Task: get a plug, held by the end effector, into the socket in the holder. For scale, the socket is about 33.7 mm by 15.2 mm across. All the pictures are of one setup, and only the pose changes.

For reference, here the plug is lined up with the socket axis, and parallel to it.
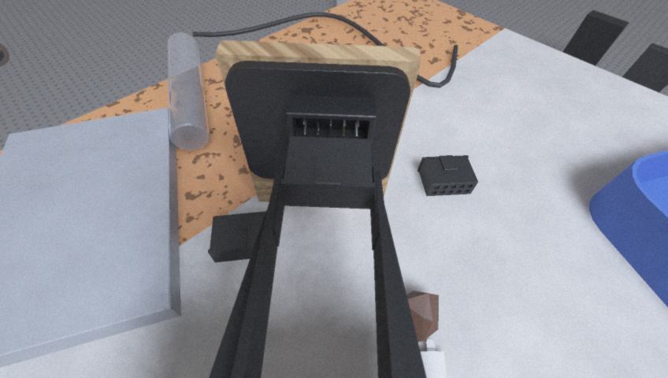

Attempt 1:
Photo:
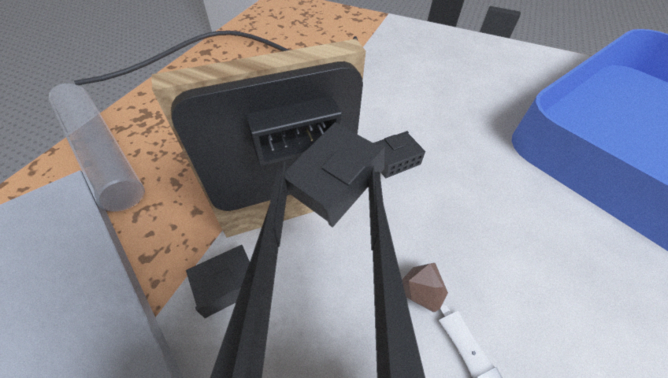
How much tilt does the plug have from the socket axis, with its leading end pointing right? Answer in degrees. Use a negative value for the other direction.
-28.1

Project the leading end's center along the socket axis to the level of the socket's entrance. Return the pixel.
(304, 142)

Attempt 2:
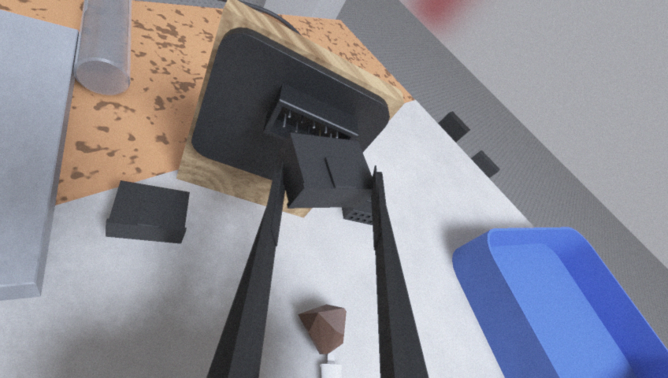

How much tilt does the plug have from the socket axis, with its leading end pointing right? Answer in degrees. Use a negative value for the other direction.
-16.9

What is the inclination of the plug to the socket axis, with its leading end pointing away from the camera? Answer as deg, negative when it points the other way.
-11.5

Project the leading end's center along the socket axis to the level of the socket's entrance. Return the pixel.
(319, 130)

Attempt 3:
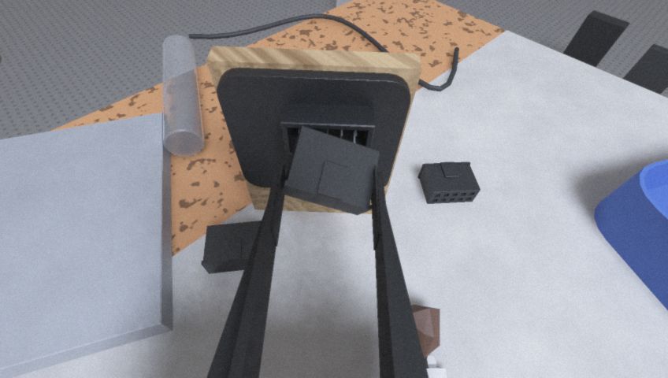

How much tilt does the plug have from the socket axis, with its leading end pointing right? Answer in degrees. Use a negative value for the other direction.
10.0

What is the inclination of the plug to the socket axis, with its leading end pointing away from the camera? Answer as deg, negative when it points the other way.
-19.7

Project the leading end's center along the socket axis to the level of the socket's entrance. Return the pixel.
(337, 138)
